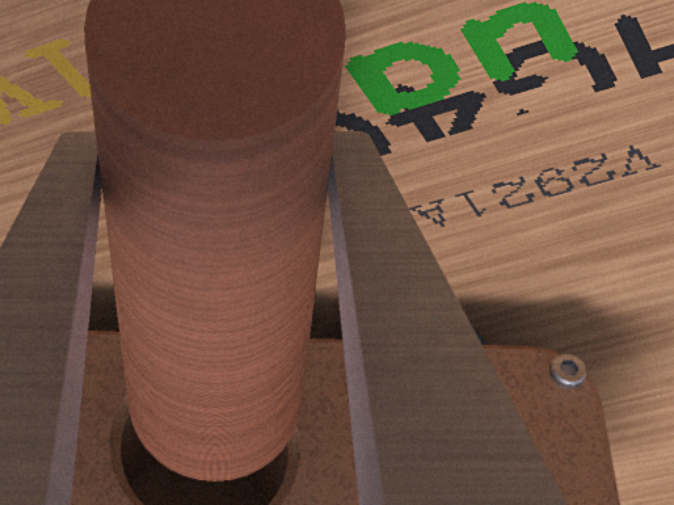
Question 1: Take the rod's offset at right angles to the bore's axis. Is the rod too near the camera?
No
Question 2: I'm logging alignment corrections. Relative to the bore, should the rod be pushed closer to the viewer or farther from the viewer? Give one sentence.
It should be pushed closer to the viewer.
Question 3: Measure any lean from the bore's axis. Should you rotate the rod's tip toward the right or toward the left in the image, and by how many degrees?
Toward the left, 3.4°
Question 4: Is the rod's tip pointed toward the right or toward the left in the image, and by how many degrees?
Toward the right, 3.4°
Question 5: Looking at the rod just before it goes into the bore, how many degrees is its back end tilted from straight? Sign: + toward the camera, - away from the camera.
+7.1°
